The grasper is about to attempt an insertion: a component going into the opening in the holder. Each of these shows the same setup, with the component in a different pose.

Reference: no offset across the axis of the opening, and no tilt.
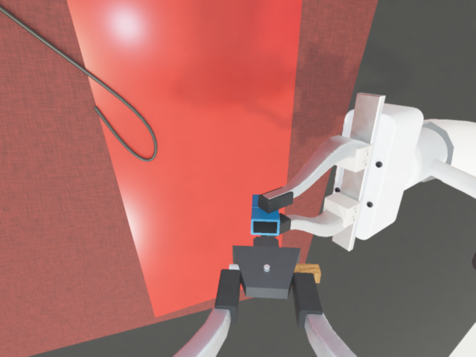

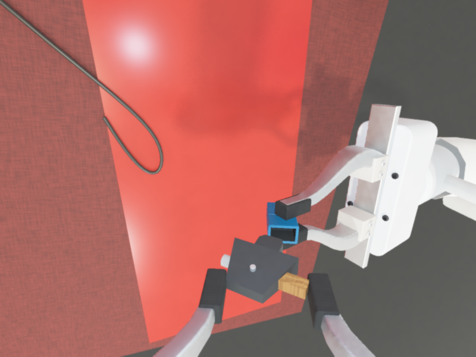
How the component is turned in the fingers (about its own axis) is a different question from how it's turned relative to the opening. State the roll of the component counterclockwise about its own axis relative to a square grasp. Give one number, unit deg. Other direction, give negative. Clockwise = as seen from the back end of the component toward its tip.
2
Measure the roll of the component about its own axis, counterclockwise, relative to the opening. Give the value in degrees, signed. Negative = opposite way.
1
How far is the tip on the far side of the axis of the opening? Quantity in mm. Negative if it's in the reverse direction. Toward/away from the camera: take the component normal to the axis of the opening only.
-1.1
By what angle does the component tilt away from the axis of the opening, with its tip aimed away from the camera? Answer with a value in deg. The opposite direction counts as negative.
-6
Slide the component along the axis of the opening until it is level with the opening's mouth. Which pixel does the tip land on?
(272, 233)

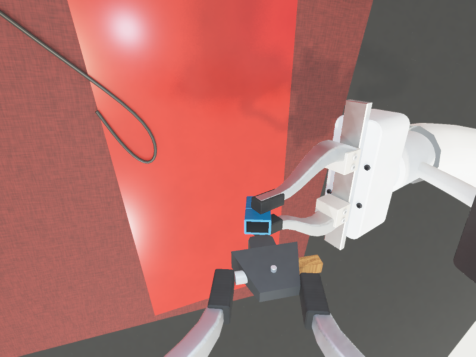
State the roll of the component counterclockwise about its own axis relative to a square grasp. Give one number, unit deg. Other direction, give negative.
0
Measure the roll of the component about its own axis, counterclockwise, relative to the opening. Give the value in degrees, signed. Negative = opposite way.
0
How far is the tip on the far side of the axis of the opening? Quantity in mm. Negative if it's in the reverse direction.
-7.6
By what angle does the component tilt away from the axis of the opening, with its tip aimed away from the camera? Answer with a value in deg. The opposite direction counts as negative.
-3
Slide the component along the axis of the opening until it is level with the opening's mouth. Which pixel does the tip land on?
(258, 217)

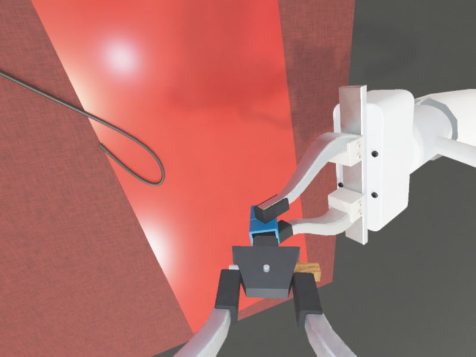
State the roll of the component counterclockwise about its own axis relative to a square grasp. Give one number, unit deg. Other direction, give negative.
2
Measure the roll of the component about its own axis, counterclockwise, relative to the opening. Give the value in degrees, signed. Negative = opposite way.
-9
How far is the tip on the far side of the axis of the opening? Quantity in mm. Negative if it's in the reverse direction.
-7.5
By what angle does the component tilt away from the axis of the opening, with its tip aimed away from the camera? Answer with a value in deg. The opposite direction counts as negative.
-1
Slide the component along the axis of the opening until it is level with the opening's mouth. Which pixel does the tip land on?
(264, 227)

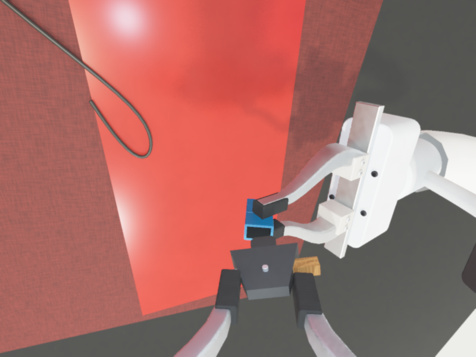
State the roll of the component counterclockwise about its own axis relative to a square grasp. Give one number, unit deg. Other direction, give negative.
9
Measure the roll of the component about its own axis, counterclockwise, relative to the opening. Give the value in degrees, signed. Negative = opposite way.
12
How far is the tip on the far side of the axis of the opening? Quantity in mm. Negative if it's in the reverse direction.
-2.0
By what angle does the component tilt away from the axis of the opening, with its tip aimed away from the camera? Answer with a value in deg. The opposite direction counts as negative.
0
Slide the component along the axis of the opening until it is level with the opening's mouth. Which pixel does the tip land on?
(263, 230)

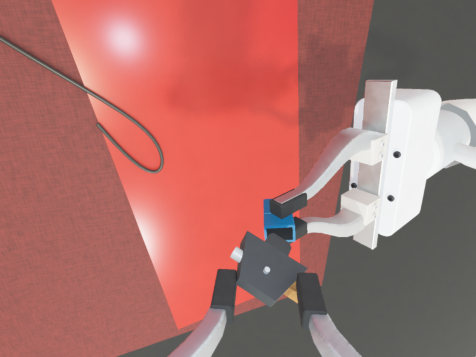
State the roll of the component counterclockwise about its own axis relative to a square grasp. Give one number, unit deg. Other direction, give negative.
-22
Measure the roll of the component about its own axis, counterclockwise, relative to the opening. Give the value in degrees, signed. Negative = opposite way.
-28
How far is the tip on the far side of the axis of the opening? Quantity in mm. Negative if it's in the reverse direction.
1.6
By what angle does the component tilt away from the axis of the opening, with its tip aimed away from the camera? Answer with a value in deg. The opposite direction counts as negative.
-1
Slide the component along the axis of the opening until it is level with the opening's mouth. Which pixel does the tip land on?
(279, 236)

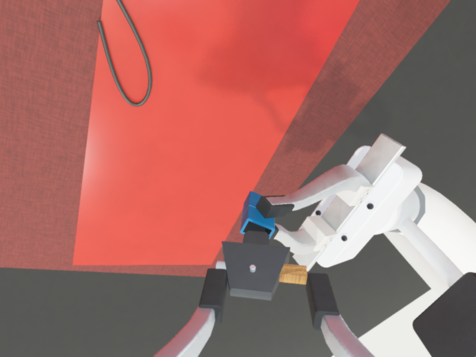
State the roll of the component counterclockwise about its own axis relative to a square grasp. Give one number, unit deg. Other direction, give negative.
0
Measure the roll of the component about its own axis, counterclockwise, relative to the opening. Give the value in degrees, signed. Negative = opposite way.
24
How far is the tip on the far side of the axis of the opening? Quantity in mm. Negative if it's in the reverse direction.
-0.1
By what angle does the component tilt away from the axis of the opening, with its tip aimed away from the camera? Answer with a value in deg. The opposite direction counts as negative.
-7
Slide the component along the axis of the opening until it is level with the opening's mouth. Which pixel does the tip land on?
(257, 230)
